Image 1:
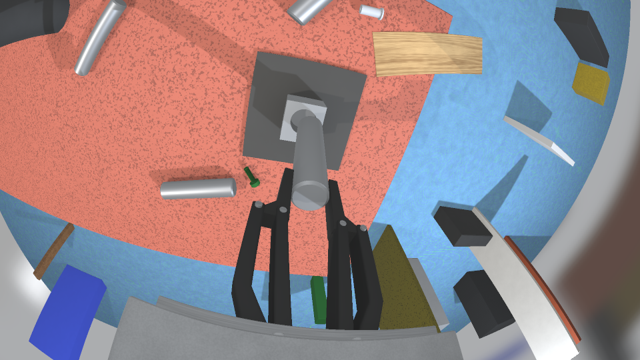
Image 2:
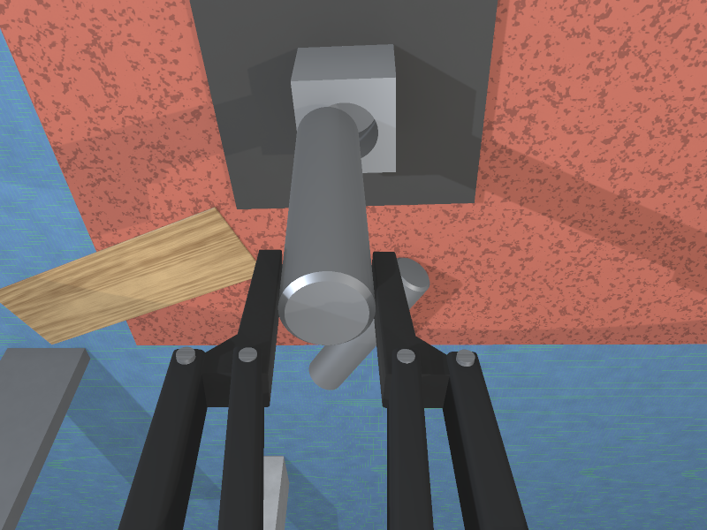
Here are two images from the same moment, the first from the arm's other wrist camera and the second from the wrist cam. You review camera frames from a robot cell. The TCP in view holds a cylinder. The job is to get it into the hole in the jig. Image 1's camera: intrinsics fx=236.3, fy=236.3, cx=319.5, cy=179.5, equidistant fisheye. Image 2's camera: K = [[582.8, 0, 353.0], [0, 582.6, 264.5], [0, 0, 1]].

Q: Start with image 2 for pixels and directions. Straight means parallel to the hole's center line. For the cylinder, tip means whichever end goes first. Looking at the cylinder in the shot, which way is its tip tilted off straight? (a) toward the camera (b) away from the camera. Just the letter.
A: b

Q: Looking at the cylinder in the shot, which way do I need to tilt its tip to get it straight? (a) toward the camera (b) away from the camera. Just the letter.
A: a

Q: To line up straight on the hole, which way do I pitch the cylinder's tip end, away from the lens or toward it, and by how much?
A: Toward the lens, 6°

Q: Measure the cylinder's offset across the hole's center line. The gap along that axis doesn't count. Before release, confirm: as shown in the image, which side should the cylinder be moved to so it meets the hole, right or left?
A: Right

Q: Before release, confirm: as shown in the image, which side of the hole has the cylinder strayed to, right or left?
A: Left

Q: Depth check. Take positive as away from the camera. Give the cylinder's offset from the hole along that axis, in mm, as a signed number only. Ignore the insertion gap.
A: -1.6

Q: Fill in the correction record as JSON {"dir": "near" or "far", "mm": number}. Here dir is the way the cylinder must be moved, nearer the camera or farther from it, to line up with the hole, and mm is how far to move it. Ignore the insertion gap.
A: {"dir": "far", "mm": 1.6}

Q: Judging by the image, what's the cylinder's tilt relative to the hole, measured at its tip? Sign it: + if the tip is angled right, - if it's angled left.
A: -2°

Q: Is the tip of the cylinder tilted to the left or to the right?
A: The tip is tilted to the left.

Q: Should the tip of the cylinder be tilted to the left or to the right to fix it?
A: The tip should be tilted to the right.
